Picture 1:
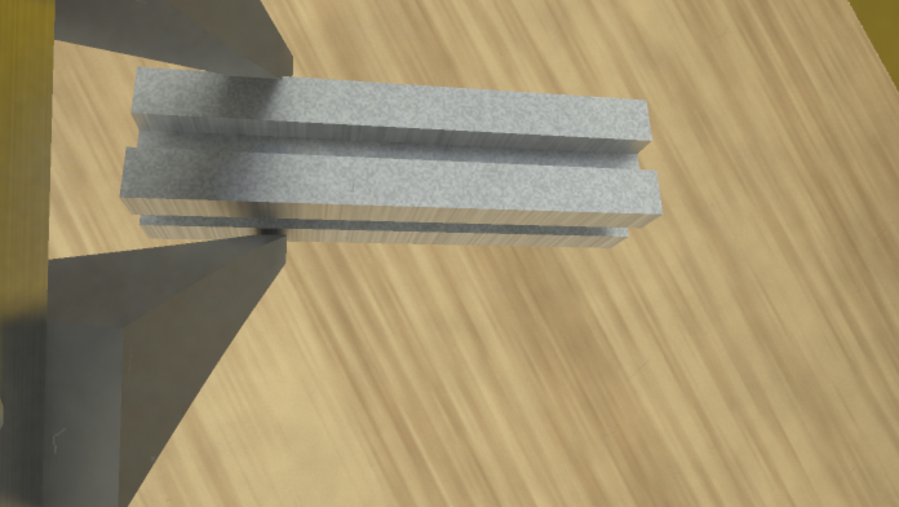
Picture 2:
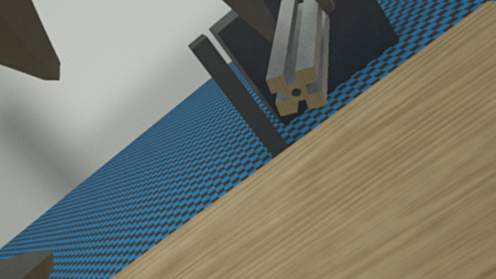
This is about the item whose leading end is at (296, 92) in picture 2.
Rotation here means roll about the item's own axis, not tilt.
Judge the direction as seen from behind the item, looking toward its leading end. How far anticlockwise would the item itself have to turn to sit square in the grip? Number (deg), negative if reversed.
-22
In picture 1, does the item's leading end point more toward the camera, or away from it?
away
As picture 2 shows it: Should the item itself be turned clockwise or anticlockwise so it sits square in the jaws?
anticlockwise
